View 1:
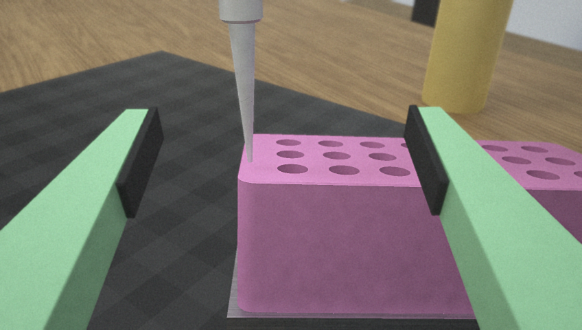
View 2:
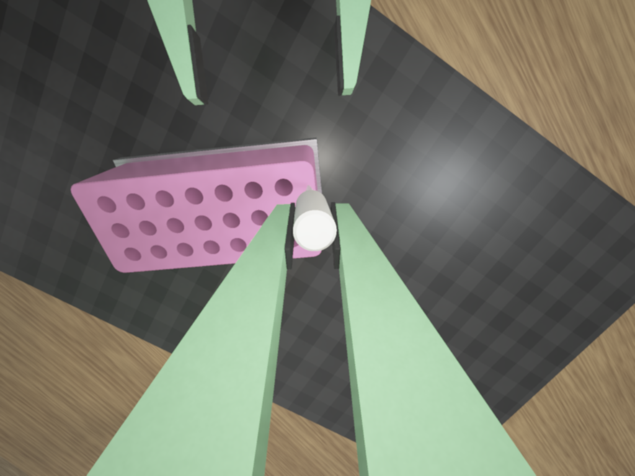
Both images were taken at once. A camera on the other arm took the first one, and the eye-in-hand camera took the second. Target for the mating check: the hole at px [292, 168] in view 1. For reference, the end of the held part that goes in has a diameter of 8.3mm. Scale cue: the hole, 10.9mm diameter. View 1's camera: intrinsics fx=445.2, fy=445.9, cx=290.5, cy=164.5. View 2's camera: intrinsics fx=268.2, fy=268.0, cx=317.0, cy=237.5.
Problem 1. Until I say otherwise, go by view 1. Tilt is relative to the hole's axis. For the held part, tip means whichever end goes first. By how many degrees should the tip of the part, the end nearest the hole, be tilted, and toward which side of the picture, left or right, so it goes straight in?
3° to the left
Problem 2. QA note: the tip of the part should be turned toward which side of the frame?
Left
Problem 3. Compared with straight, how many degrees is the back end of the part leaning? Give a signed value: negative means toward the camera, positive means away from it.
-9°
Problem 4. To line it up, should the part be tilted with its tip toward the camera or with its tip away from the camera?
Tilt it 9° with its tip toward the camera.
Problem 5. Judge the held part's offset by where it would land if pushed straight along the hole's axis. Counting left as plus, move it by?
-15 mm
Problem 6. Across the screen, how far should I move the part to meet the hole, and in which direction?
15 mm to the right
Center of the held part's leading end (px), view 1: (250, 161)
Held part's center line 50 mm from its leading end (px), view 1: (241, 10)
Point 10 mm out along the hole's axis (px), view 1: (294, 141)
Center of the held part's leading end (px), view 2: (308, 186)
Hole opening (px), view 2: (283, 187)
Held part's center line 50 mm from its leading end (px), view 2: (311, 206)
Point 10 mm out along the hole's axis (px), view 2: (281, 193)
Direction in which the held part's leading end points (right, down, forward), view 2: [-0.05, -0.35, 0.94]
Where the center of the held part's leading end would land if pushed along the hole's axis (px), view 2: (308, 185)
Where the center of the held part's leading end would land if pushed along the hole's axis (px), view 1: (250, 167)
